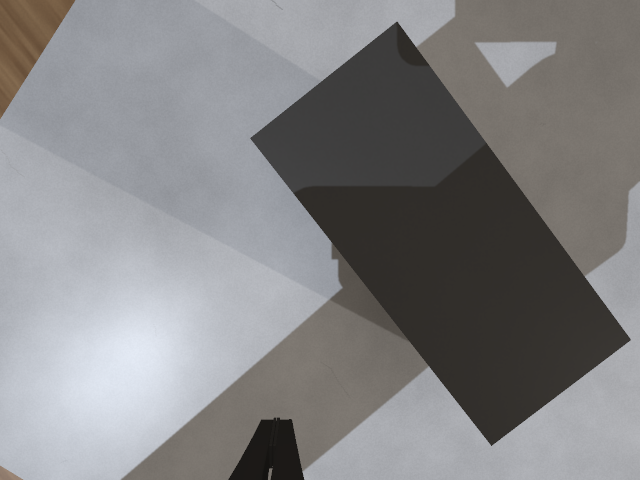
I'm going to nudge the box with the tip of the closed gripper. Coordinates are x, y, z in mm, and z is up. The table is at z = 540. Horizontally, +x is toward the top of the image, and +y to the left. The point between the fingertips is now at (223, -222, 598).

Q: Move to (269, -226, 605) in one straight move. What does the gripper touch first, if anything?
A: Nothing

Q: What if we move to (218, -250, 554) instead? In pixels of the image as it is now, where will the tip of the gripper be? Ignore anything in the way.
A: (350, 384)

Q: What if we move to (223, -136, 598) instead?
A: (2, 431)

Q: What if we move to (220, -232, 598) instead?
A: (309, 437)

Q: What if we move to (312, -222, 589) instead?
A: (276, 146)

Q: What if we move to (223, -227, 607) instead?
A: (292, 442)

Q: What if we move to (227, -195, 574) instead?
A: (208, 385)
